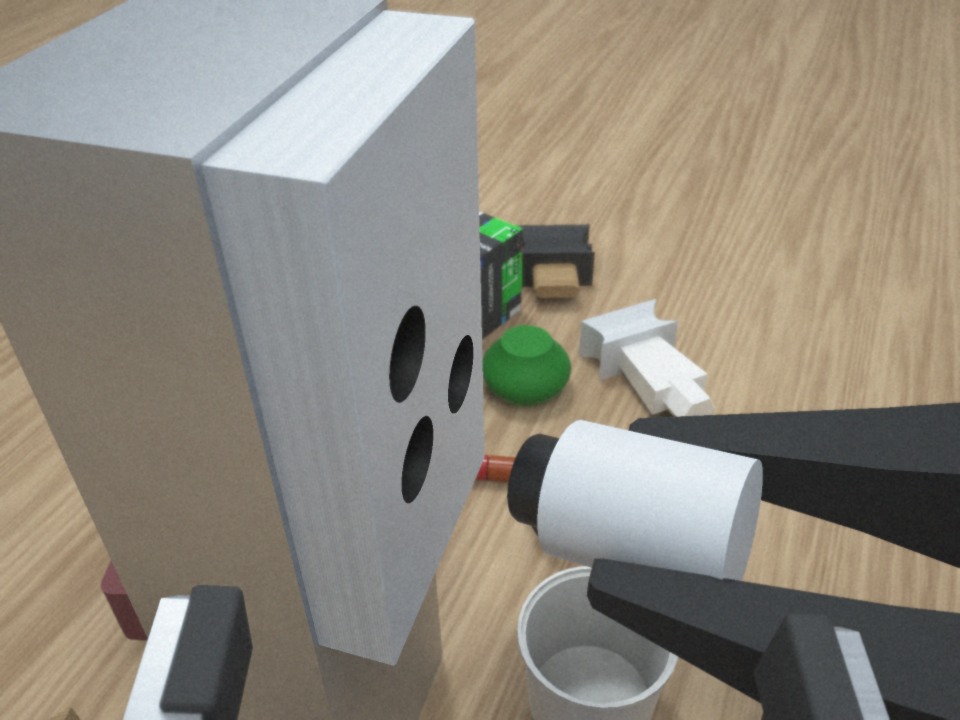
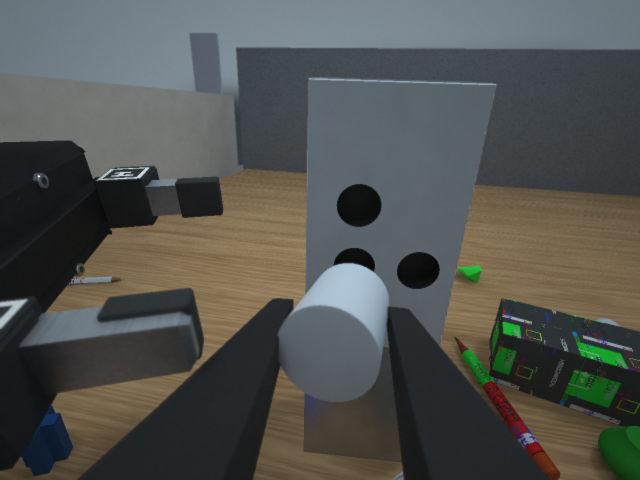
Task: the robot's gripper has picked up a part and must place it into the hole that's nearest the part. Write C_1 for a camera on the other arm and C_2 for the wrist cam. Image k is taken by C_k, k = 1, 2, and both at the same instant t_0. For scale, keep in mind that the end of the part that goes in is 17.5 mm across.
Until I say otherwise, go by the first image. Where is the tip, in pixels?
[527, 477]
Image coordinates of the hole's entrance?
[418, 459]
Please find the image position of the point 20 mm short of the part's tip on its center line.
[625, 502]
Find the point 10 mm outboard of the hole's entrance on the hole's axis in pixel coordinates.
[465, 469]
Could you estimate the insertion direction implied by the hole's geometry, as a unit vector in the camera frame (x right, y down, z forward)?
[-0.95, -0.18, 0.24]
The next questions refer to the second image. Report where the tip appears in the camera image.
[354, 290]
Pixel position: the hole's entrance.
[354, 266]
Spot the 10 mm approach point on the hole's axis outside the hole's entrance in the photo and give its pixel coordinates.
[354, 278]
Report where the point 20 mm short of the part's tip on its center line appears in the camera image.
[343, 315]
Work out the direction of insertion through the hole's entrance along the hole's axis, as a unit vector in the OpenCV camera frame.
[0.09, -0.37, 0.92]
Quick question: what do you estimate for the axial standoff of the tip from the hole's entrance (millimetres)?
22.6
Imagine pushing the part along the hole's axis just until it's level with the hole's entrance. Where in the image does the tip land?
[354, 262]
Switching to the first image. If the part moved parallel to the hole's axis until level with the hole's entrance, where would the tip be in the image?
[417, 453]
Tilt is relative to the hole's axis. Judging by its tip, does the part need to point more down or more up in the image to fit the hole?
down
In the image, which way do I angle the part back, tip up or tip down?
Tip down
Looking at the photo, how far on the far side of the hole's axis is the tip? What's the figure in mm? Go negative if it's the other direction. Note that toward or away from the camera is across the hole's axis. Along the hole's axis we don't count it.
-1.6
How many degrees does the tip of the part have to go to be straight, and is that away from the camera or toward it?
13°, toward the camera
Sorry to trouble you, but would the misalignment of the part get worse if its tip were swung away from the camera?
Yes
